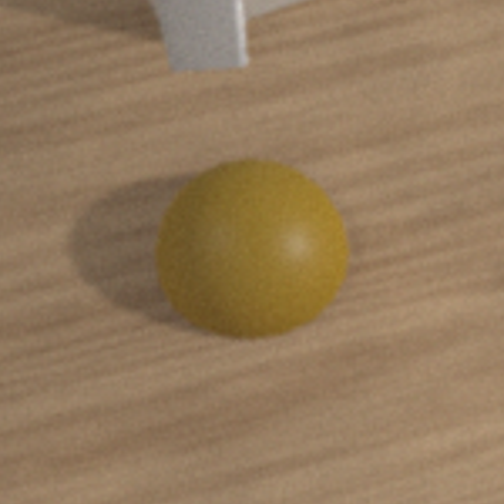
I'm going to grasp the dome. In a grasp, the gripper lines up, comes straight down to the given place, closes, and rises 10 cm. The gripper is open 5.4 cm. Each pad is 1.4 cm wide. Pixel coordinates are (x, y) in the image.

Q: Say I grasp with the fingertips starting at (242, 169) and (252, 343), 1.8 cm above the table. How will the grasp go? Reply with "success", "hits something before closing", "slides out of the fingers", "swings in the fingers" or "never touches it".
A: hits something before closing
